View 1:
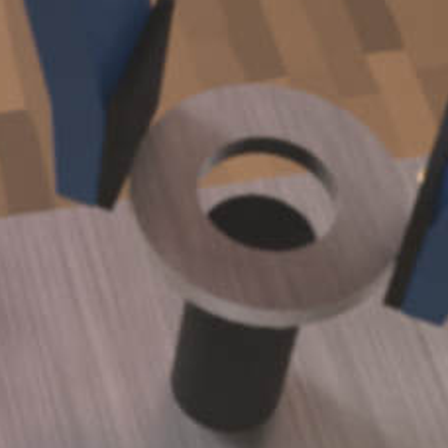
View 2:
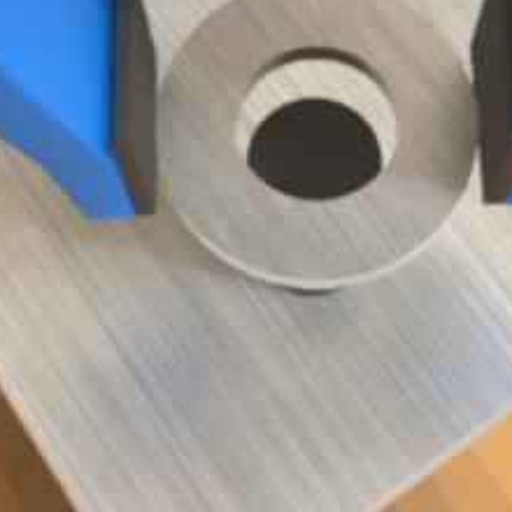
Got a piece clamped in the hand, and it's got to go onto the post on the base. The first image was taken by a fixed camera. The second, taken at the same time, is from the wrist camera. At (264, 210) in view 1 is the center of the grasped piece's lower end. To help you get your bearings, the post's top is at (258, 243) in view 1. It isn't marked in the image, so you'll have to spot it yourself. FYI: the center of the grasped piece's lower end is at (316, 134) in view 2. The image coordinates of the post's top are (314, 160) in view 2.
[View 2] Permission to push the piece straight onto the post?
Yes. It's lined up and straight, so push it straight on.
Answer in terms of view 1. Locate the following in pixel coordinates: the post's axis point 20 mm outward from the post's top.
(278, 157)
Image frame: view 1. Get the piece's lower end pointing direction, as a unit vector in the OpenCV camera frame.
[-0.02, 0.66, 0.75]
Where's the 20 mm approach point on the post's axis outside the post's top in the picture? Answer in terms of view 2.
(316, 101)
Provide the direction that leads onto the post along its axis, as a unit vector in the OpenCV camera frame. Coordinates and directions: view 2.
[0.01, 0.36, 0.93]
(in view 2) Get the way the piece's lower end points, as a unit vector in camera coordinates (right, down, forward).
[0.01, 0.36, 0.93]
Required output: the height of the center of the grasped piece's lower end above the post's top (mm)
8 mm
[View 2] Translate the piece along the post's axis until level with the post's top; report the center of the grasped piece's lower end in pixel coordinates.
(315, 157)
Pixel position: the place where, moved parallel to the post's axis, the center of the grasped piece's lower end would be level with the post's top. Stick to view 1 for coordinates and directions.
(256, 245)
